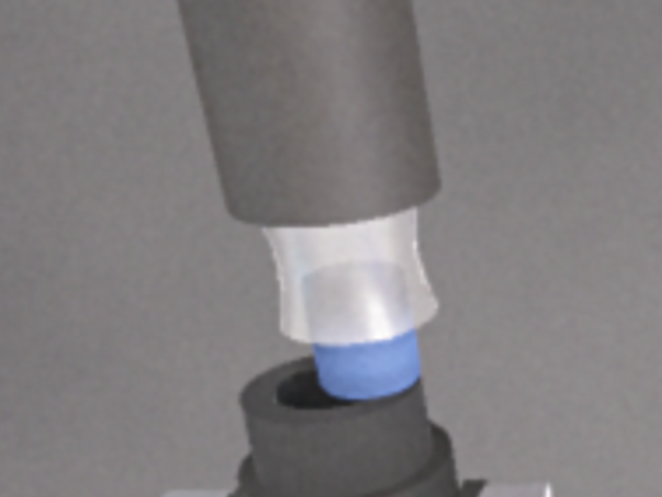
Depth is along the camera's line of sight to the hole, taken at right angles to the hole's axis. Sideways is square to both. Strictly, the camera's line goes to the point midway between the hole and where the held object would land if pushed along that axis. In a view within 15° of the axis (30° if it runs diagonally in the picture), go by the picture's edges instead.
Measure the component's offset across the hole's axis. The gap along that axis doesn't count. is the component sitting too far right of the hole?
yes
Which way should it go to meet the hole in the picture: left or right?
Left
